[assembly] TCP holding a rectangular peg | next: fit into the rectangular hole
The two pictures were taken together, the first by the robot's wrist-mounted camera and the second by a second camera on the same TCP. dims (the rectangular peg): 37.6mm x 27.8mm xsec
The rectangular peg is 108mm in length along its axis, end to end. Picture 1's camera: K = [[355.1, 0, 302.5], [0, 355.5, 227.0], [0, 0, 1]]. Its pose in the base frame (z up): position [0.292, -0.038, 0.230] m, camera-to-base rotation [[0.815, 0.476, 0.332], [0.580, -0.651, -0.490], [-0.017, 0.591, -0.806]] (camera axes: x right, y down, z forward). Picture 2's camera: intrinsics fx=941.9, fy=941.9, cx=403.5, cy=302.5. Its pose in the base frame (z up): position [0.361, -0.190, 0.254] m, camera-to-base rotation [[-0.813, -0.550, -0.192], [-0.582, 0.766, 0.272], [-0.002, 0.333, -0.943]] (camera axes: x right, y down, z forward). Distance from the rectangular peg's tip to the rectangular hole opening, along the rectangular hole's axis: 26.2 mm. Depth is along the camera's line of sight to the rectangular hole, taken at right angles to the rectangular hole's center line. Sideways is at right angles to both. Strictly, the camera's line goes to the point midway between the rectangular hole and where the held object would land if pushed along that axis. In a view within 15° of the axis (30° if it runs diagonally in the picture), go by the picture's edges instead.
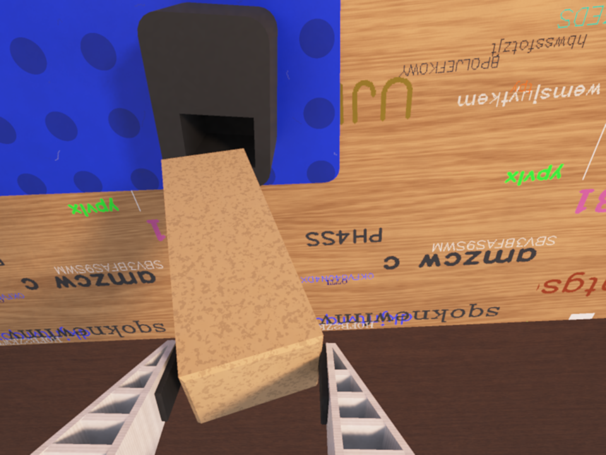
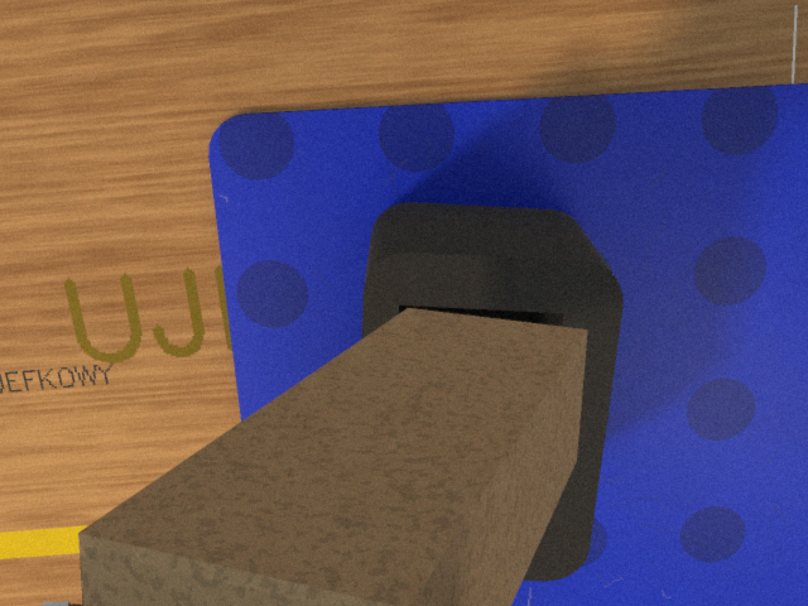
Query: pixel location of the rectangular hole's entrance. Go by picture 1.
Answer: (219, 141)
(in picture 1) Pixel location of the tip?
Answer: (207, 177)
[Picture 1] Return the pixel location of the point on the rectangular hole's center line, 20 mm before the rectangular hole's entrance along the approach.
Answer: (210, 157)
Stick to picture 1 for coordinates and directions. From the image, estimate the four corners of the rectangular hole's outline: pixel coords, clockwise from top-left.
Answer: (179, 113), (253, 117), (255, 167), (187, 164)
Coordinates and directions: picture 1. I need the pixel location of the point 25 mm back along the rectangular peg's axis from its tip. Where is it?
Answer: (215, 208)
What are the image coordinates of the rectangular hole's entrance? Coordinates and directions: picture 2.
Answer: (476, 365)
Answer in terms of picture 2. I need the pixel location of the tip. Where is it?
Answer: (492, 381)
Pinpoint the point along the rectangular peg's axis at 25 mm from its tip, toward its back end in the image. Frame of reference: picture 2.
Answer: (458, 422)
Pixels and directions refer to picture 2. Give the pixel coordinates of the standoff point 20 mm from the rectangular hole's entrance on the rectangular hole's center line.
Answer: (483, 402)
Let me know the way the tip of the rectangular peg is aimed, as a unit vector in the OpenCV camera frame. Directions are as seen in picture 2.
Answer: [0.34, -0.22, 0.91]
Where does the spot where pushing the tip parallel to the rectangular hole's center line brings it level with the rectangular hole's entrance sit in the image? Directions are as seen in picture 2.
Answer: (482, 335)
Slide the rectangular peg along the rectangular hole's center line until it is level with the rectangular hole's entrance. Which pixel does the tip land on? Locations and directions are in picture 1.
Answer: (218, 155)
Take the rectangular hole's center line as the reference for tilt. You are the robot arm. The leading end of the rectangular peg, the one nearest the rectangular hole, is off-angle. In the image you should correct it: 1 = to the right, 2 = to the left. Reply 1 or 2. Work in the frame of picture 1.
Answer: 1
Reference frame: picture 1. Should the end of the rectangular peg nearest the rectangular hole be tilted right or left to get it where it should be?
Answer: right
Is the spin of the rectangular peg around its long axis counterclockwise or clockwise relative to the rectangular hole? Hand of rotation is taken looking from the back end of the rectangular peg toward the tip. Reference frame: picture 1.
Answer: Counterclockwise
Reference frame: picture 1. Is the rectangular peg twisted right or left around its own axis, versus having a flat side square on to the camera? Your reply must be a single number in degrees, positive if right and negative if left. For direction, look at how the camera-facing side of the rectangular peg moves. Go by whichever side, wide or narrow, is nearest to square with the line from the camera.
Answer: +3.2
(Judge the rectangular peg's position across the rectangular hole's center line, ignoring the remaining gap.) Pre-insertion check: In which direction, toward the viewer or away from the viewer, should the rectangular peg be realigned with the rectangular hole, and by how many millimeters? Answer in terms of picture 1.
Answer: Toward the viewer, 7.2 mm
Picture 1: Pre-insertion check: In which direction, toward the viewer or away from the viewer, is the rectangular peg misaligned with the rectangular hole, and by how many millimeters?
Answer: Away from the viewer, 7.2 mm
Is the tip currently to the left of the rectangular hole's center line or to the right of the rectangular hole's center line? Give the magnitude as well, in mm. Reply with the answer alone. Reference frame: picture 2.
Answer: 2.8 mm right
